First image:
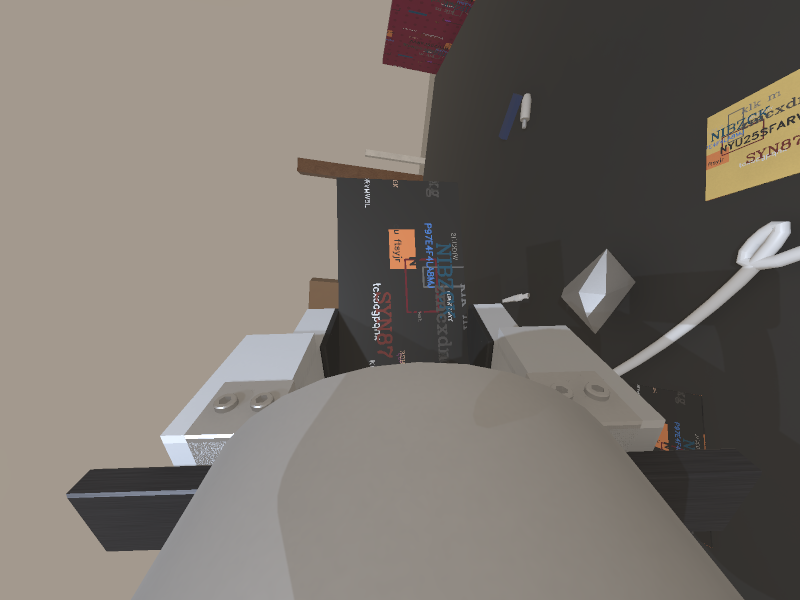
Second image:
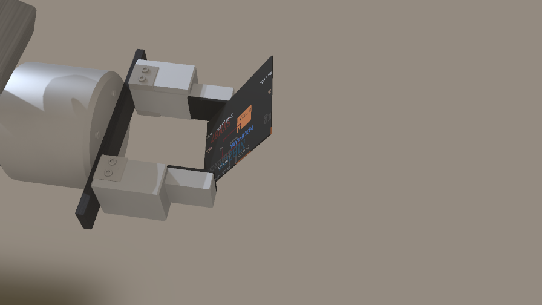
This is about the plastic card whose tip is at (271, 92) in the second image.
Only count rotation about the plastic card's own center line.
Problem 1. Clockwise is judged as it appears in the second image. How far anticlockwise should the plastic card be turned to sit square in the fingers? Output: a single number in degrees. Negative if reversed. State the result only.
-8

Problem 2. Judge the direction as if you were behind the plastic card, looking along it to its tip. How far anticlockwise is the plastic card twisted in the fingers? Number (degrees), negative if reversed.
-8
